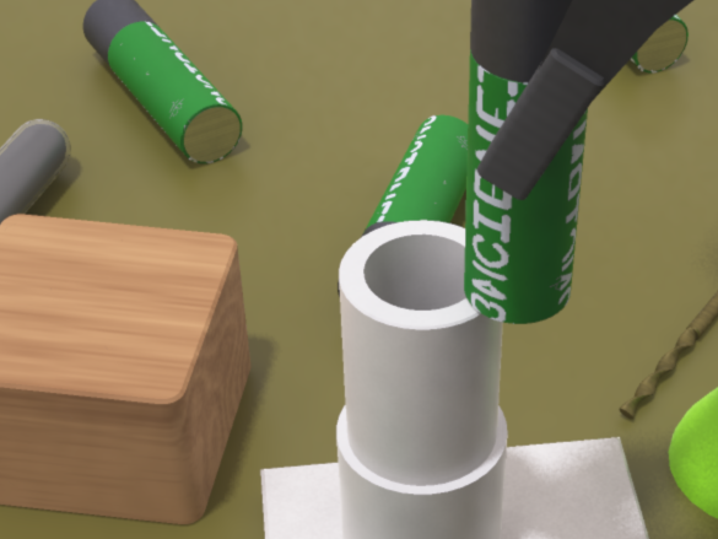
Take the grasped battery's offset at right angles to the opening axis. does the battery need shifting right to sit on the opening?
no
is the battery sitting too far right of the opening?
yes
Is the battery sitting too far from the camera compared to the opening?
No
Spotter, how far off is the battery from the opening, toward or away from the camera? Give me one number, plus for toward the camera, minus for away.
+4.2 mm
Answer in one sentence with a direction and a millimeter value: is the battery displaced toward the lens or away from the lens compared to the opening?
It is displaced 4.2 mm toward the lens.
